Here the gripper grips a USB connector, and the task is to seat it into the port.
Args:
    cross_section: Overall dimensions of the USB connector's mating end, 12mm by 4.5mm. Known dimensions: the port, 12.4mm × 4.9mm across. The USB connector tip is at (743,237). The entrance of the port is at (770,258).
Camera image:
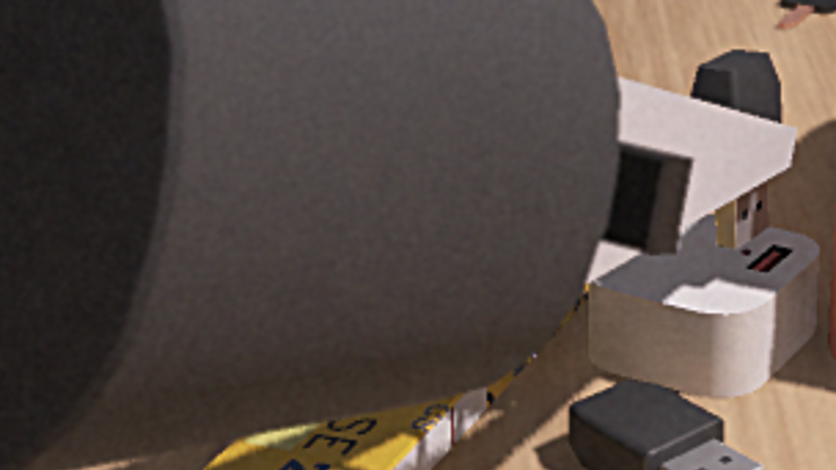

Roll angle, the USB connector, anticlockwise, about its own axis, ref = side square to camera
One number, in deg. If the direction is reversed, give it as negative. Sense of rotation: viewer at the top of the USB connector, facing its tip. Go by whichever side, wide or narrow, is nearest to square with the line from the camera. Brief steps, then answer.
Across its tip, its midline runs from (732,235) to (753,239)
Square to the camera, that would run from (731,238) to (755,236)
So it's rolled about 31° clockwise
Answer: -31

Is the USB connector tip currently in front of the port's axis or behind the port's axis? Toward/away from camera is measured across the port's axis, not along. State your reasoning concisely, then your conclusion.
Tip at (743,237), port at (770,258)
Gap along the axis ≈ 8.6 mm
Pushed straight in, it lands at (741,278)
Its miss has a component of 20.8 px toward the viewer
Scale that way ≈ 2.24 px/mm
Offset = 20.8 / 2.24 = 9.3 mm
Answer: in front

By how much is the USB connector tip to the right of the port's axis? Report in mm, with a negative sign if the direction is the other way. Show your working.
Tip at (743,237), port at (770,258)
Gap along the axis ≈ 8.6 mm
Pushed straight in, it lands at (741,278)
Its miss has a component of 27.8 px to the left
Scale that way ≈ 5.24 px/mm
Offset = 27.8 / 5.24 = 5.3 mm
Answer: -5.3

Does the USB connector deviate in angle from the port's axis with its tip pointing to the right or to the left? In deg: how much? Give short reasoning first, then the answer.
Tip at (743,237)
30 mm back along its center line: (735,83)
If it were straight, that would be at (748,86)
The difference has a component of 13.0 px to the left
At about 5.55 px/mm, that's 13.0 / 5.55 = 2.3 mm
Its top leans asin(2.3 / 30) = 4° that way, so its tip points to the right
Answer: right, 4°

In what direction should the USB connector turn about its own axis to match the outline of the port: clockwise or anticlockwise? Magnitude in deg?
anticlockwise, 3°
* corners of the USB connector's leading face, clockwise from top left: (716,246), (748,225), (769,228), (737,250)
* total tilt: 5°
